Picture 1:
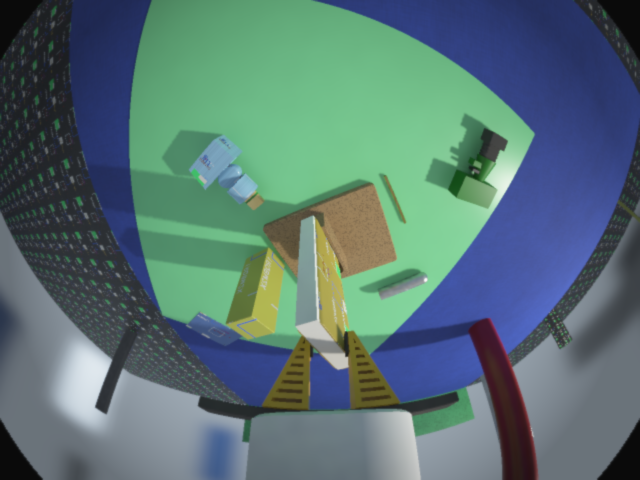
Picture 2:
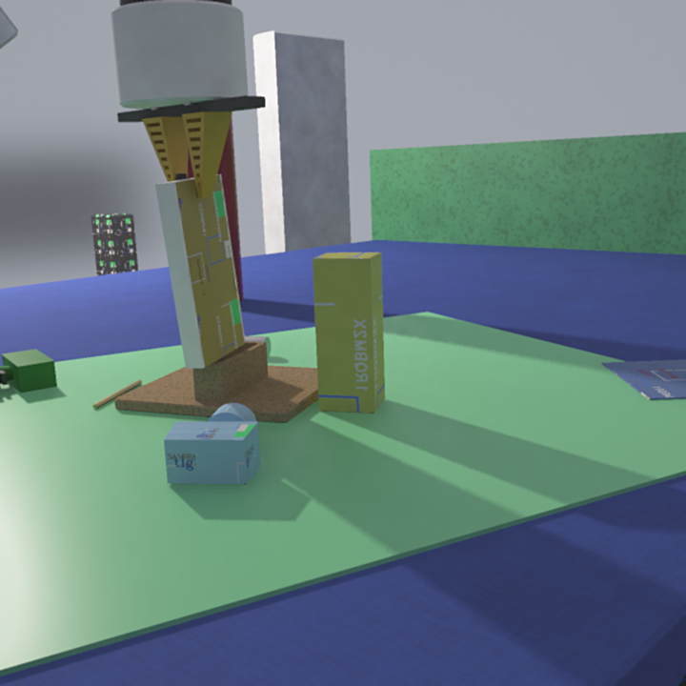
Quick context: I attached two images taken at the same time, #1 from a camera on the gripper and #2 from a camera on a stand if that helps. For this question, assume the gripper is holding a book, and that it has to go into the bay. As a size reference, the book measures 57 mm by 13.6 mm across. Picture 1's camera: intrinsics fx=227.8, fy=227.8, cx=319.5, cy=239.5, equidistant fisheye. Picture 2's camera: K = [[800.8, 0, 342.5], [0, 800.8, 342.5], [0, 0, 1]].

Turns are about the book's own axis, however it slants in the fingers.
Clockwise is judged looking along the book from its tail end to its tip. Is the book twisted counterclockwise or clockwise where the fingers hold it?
Counterclockwise
